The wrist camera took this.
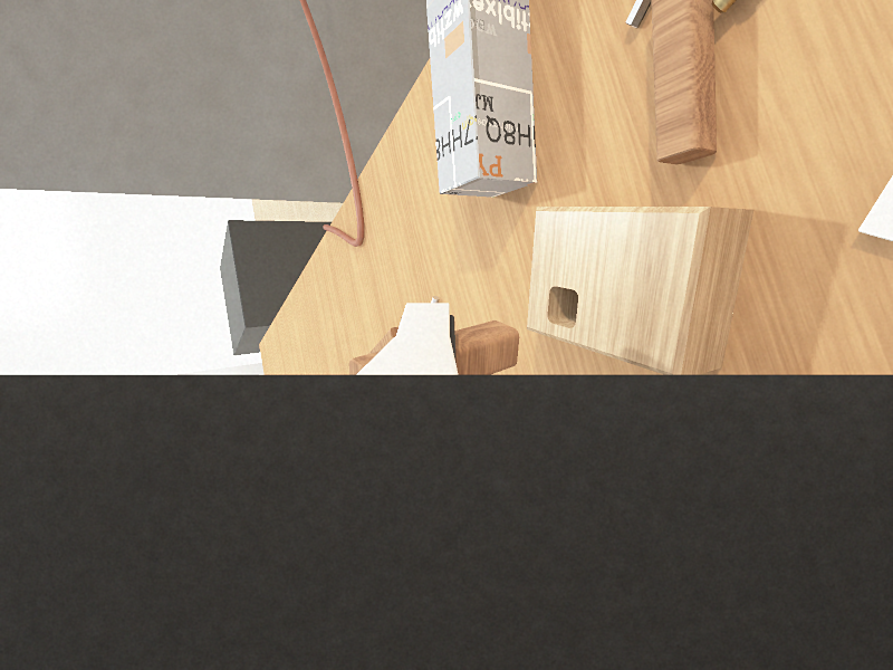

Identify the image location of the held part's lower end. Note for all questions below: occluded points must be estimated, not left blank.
[504, 342]
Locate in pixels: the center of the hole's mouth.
[562, 307]
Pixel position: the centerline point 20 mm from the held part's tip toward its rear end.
[458, 357]
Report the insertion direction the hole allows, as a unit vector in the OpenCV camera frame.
[0.84, -0.12, 0.52]
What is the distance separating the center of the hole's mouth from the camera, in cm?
17.5 cm
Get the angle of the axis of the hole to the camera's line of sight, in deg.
43.7 degrees
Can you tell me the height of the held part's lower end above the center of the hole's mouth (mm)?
30.5 mm
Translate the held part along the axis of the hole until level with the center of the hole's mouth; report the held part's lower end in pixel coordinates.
[567, 332]
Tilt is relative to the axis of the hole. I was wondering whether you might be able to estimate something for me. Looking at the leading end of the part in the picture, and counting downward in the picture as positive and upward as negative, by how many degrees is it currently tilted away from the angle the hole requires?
-6.2°
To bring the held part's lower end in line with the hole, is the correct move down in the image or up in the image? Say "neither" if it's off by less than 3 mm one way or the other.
Up
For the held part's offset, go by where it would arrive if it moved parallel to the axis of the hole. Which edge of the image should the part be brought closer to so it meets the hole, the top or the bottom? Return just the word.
top
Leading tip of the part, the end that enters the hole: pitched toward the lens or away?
Away
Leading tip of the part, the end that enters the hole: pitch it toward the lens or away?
Toward the lens
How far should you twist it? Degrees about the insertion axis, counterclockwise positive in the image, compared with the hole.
+5.9
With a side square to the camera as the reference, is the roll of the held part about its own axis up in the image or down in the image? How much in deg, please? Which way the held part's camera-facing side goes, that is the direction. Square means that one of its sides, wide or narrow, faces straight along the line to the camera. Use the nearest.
Down, 31.5 degrees
